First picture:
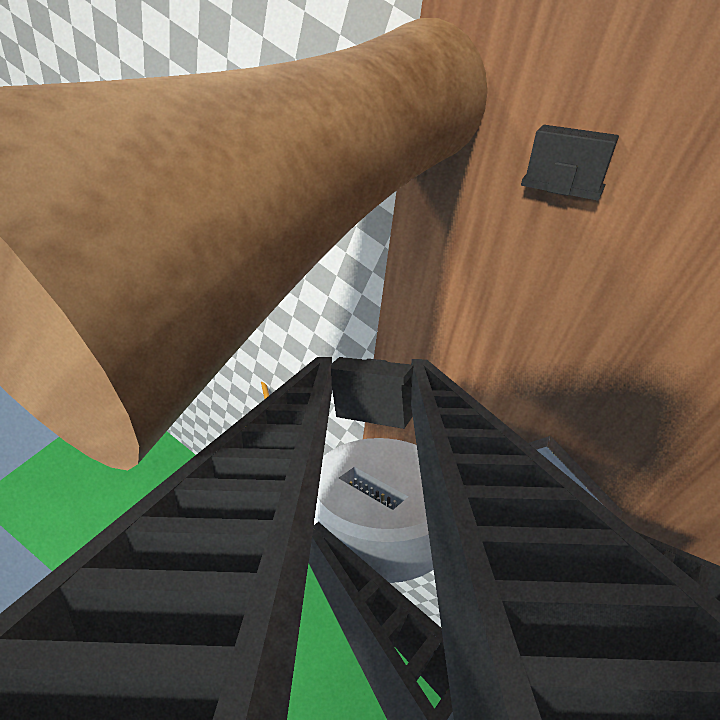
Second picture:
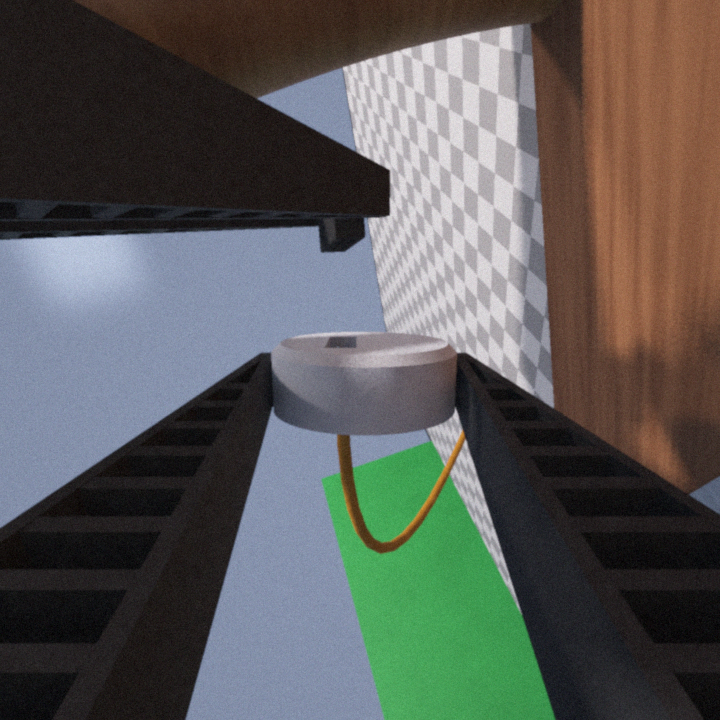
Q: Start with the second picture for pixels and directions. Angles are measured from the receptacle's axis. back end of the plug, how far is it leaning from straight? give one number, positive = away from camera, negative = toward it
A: +5.1°

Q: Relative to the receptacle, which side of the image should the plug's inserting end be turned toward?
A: Left

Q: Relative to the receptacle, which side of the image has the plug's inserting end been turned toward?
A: Right

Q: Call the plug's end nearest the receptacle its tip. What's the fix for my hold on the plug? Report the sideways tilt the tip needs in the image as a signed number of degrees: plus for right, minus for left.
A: -4.4°
